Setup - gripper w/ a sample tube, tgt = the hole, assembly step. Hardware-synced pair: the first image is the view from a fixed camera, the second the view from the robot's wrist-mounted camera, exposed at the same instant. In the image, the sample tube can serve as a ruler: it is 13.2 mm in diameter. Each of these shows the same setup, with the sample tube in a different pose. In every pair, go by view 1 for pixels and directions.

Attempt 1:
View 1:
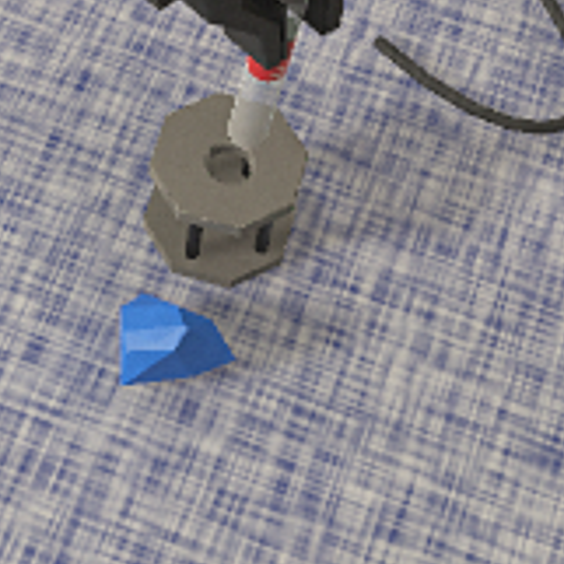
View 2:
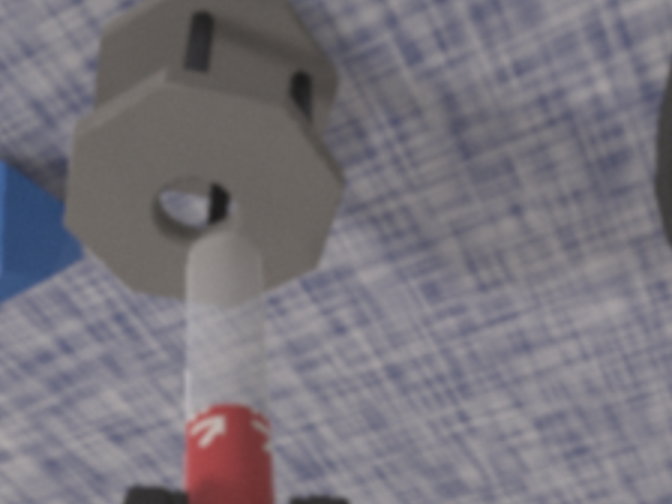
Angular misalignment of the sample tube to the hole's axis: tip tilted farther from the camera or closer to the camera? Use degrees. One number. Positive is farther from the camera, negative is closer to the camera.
-2
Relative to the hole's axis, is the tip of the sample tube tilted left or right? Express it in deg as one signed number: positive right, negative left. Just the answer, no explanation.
-4

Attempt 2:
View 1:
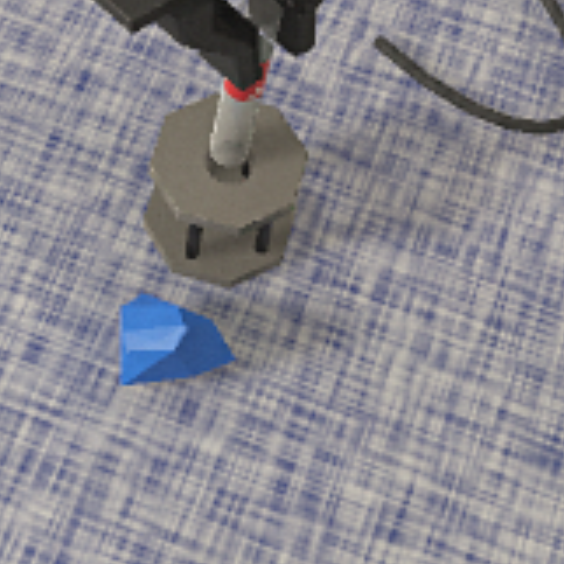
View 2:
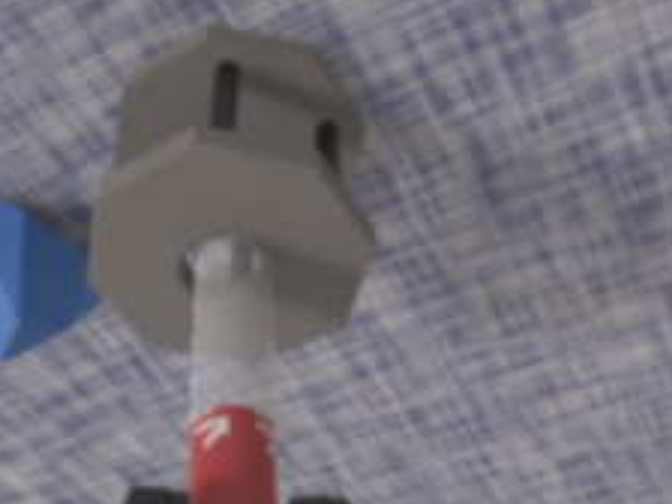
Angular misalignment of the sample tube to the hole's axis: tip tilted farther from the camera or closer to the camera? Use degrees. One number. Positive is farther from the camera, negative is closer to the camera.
-2
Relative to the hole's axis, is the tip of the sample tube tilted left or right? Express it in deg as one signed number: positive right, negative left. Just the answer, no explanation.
-2

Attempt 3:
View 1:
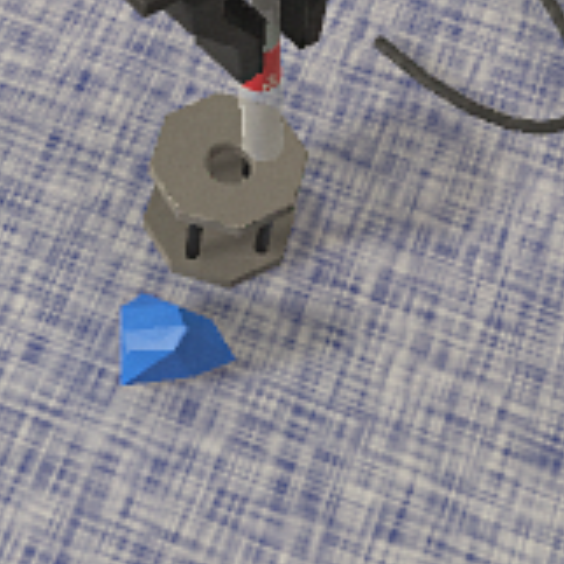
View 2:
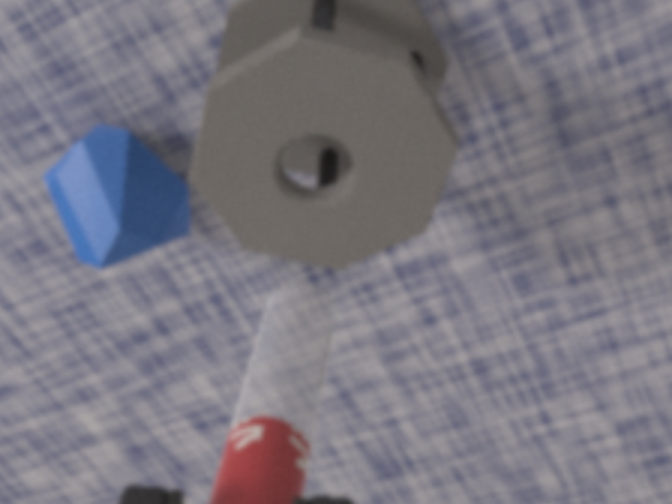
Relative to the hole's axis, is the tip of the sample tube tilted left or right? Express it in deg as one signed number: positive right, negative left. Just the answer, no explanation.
7
